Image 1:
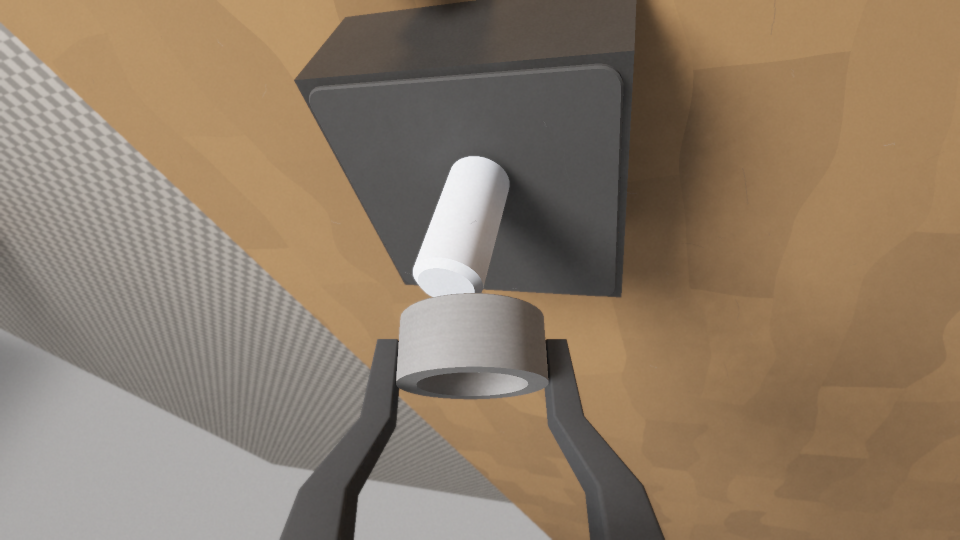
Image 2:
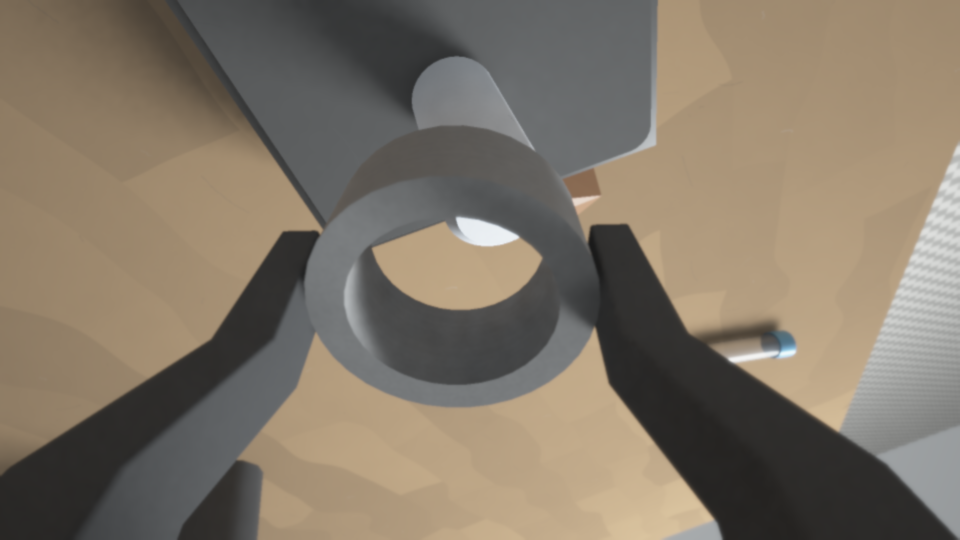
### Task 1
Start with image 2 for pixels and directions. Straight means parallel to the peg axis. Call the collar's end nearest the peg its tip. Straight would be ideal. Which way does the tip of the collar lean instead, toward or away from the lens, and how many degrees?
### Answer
Away from the lens, 13.6°
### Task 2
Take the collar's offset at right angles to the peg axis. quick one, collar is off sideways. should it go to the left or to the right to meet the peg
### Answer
to the right
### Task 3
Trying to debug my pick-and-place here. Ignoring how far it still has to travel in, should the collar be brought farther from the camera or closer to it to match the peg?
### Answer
Farther
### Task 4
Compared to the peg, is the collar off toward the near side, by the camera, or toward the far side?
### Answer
Toward the near side, 3.6 mm.
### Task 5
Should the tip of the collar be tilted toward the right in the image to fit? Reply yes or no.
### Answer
no
